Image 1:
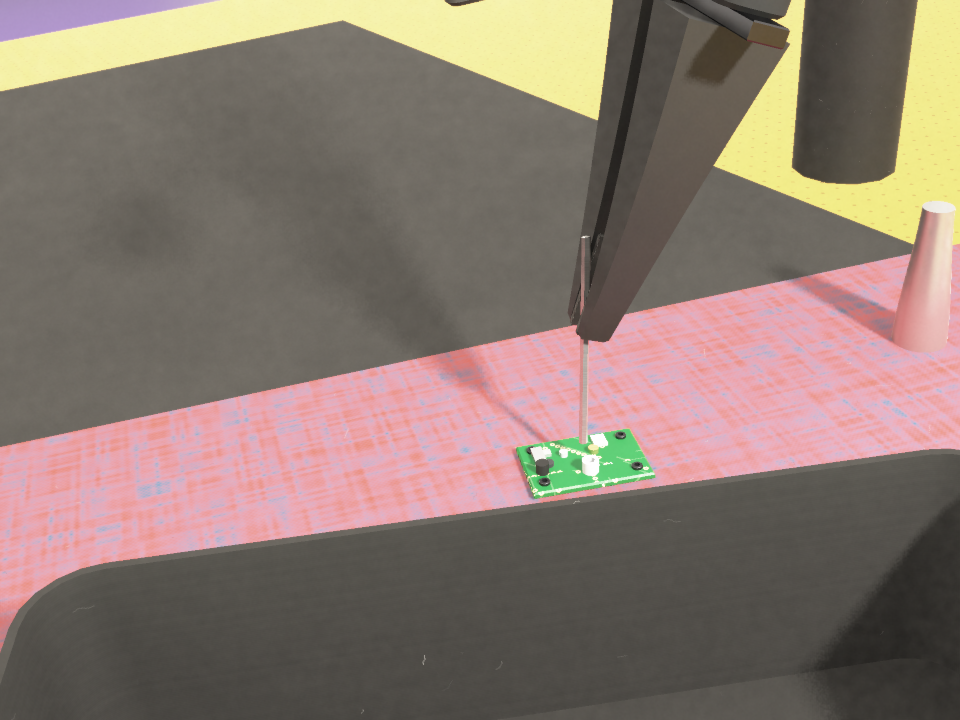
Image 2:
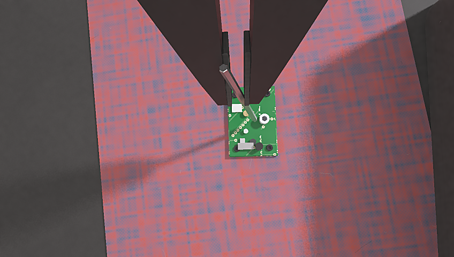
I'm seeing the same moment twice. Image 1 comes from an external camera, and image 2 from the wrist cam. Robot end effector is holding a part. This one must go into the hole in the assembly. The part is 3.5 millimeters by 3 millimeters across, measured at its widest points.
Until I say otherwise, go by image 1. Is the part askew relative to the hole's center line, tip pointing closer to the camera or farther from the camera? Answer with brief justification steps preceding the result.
Tip at [583, 442]
50 mm back along its center line: [584, 319]
If it were straight, that would be at [579, 330]
The difference has a component of 13.2 px farther from the camera
At about 1.31 px/mm, that's 13.2 / 1.31 = 10.1 mm
Its upper end leans asin(10.1 / 50) = 12° that way, so its tip points closer to the camera
So: closer
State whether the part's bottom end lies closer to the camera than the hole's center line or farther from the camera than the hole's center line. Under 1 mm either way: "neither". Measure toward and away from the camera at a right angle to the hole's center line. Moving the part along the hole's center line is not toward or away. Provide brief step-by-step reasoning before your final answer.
Tip at [583, 442], hole at [590, 459]
Gap along the axis ≈ 3.6 mm
Pushed straight in, it lands at [583, 450]
Its miss has a component of 9.2 px farther from the camera
Scale that way ≈ 1.51 px/mm
Offset = 9.2 / 1.51 = 6.1 mm
So: farther
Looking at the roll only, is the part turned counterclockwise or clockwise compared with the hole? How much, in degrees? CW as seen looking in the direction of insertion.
Can't tell exactly from this view: somewhere between 34° clockwise and 10° counterclockwise. I'd look again from closer, or from another side.
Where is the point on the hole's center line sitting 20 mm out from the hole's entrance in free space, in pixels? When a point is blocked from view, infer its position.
[589, 416]
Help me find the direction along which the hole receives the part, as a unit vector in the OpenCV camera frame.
[0.07, 0.86, 0.51]
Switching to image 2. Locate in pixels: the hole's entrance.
[264, 118]
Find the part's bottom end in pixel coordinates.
[254, 119]
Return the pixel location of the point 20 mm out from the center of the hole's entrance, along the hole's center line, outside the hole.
[267, 113]
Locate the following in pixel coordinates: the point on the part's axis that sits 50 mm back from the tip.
[240, 95]
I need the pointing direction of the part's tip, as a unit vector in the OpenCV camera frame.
[0.24, 0.19, 0.95]
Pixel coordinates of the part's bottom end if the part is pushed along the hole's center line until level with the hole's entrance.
[254, 120]
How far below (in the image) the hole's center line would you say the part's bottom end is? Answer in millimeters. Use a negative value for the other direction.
1.2
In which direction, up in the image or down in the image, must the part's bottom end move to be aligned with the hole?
up
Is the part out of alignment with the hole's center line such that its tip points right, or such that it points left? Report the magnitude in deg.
right, 11°
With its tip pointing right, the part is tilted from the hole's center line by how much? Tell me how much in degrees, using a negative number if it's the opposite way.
11
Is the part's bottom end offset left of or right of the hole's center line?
left
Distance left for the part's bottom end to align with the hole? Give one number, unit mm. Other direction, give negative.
-6.6
